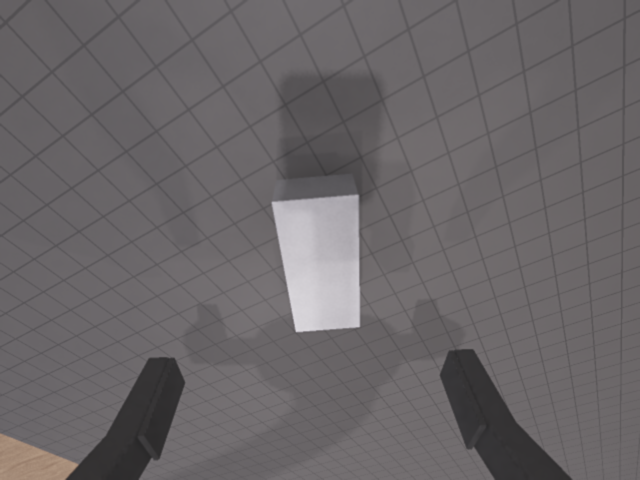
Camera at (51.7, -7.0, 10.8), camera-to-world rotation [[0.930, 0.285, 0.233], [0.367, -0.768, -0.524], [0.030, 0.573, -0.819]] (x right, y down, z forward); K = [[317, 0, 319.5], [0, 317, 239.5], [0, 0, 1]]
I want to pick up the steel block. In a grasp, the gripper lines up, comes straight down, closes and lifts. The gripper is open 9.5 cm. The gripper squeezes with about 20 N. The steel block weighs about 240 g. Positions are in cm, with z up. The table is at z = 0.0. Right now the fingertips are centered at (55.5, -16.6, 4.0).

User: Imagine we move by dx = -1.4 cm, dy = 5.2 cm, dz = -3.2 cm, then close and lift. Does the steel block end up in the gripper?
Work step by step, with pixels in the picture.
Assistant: Open fingertips: (190, 193) and (463, 189)
Their height above the table: 0.8 cm
Way in: clear.
The fingers overlap it by 0.9 cm from their tips.
Width at the pads: 2.7 cm
Once gripped, the pads press on it head-on.
Weight: about 240 g
Center of mass: (321, 259), 2.9 cm horizontally from the middle of where it's gripped
The pads can hold that.
Answer: Yes.
